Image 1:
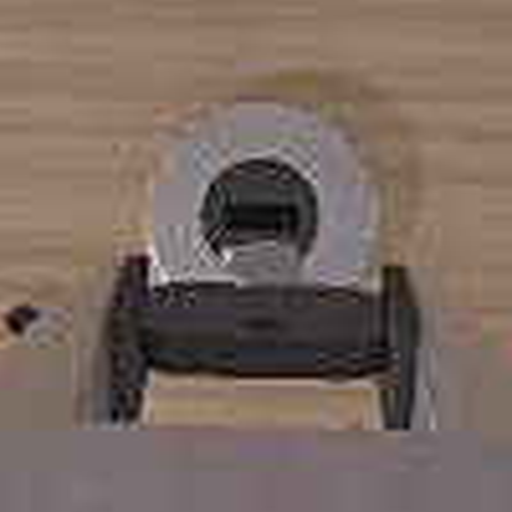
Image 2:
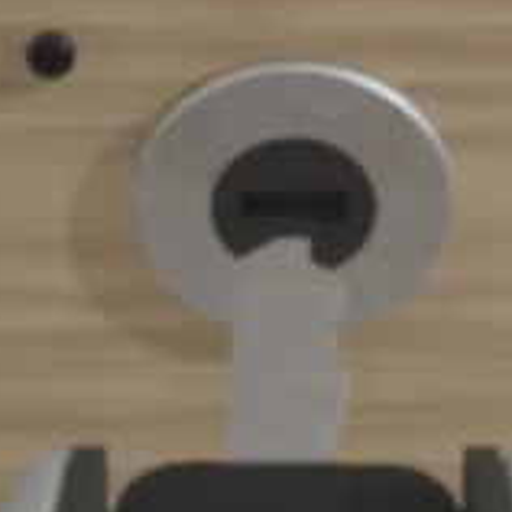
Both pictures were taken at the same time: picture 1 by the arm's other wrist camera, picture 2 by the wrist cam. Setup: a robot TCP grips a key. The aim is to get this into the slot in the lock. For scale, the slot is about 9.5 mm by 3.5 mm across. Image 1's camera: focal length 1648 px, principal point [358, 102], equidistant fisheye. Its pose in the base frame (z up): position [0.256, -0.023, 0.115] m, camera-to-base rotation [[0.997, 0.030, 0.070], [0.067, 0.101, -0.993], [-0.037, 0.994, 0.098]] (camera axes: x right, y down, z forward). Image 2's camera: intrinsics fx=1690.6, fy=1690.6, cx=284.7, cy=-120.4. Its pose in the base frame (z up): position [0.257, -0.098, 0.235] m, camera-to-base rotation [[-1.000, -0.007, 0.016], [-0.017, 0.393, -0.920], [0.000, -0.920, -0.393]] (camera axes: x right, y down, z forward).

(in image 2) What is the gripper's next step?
Shift the key 2 mm to the far side. Then guide it straight in.
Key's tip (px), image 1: [259, 252]
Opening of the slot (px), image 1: [260, 217]
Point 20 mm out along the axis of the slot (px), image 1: [259, 247]
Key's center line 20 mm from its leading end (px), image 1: [261, 288]
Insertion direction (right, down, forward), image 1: [-0.05, -0.10, 0.99]
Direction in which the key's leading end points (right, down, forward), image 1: [-0.07, -0.10, 0.99]
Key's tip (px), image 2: [293, 252]
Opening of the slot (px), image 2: [293, 208]
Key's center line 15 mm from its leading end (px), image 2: [290, 373]
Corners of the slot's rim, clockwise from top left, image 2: [239, 192], [347, 192], [346, 225], [240, 225]
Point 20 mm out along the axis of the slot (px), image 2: [294, 356]
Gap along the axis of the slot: 10 mm
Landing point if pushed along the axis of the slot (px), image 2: [293, 185]
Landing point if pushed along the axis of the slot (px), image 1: [260, 236]
